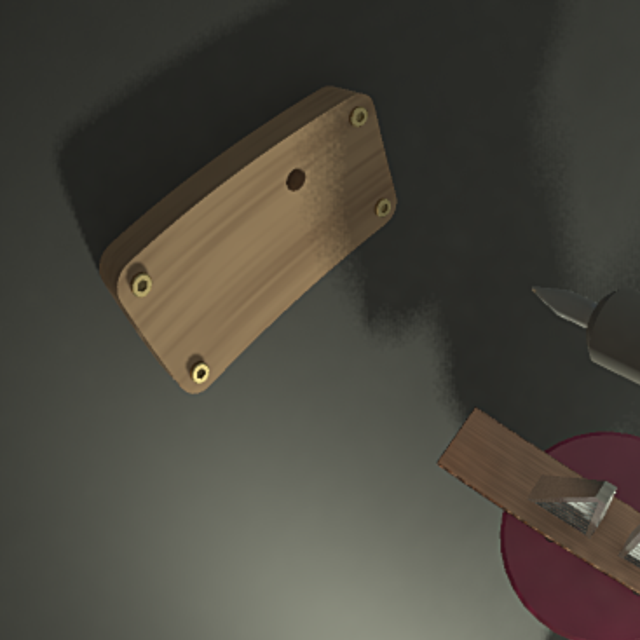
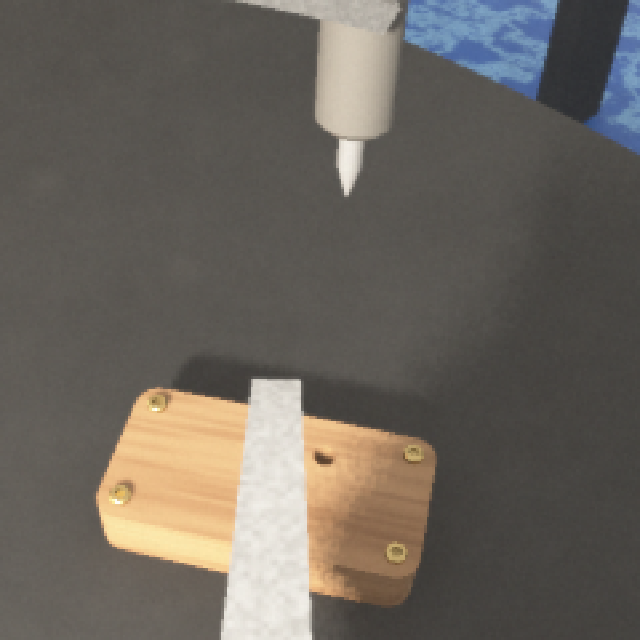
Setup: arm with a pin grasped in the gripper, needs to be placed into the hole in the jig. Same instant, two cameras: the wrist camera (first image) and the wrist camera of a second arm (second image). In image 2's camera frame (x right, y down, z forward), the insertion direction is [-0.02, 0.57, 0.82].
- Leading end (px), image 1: (532, 288)
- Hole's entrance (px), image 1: (296, 179)
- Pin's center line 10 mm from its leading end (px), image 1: (582, 311)
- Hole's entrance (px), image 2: (324, 456)
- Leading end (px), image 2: (346, 194)
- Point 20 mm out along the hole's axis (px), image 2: (330, 400)
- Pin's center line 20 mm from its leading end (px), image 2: (356, 94)
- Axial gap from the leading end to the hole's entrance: 74 mm
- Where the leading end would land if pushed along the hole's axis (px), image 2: (319, 453)
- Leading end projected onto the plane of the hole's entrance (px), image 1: (291, 180)
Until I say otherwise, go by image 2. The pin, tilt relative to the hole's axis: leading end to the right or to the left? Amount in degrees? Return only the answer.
0 degrees
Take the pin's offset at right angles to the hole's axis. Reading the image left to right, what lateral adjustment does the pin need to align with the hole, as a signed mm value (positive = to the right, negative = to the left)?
+1 mm
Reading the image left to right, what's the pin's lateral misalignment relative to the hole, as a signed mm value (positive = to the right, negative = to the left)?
-1 mm
